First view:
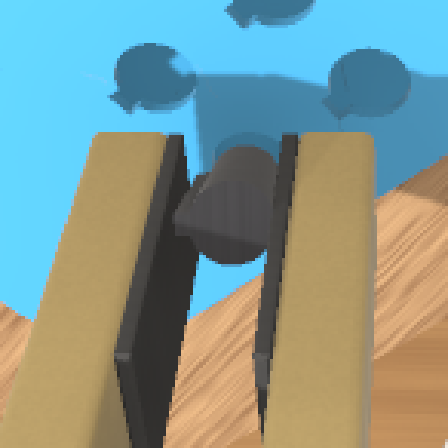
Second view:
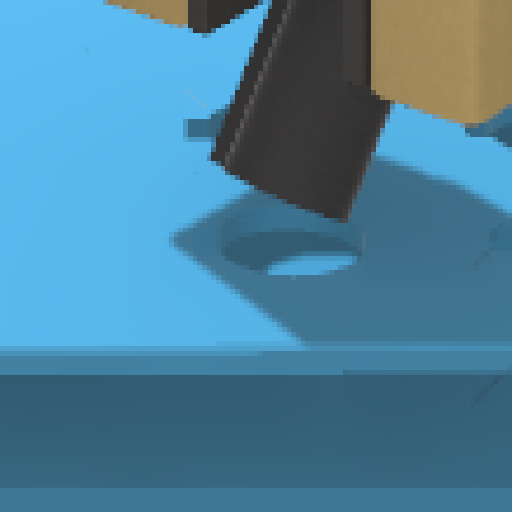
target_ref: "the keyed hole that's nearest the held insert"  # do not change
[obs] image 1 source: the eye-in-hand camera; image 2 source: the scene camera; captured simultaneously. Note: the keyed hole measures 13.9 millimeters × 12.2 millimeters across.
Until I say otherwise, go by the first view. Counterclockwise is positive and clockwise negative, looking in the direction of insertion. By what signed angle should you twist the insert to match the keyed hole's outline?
+39.7°

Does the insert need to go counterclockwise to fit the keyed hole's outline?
Yes

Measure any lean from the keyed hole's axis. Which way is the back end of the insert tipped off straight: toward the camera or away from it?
The back end is tipped toward the camera.

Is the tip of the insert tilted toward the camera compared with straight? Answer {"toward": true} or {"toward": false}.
{"toward": false}

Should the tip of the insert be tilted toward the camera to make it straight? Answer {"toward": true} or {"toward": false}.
{"toward": true}
